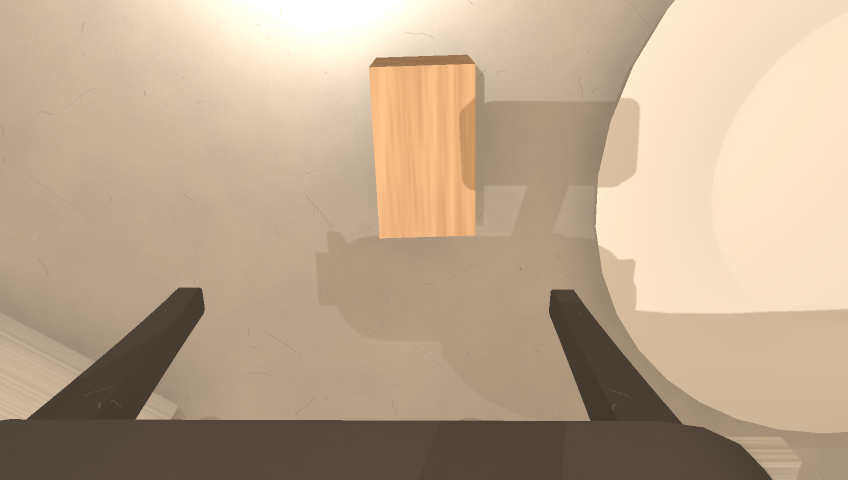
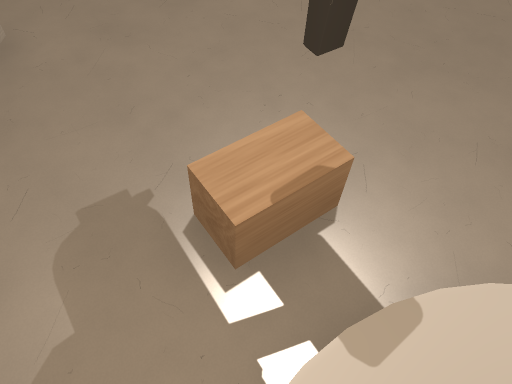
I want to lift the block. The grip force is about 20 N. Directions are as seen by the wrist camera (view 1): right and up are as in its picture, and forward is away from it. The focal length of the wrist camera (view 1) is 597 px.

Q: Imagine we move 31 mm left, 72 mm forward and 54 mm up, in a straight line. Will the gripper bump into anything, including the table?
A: Yes

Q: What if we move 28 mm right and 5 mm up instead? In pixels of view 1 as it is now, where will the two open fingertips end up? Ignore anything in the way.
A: (318, 280) and (663, 281)

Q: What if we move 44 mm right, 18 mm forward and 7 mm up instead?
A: (389, 265) and (697, 267)

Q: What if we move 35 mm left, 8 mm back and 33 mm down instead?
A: (38, 445) and (406, 446)

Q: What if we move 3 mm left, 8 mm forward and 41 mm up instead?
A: (201, 138) and (529, 140)

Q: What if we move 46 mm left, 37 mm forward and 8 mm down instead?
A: (97, 312) and (374, 313)

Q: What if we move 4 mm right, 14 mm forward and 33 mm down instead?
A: (236, 415) and (553, 416)
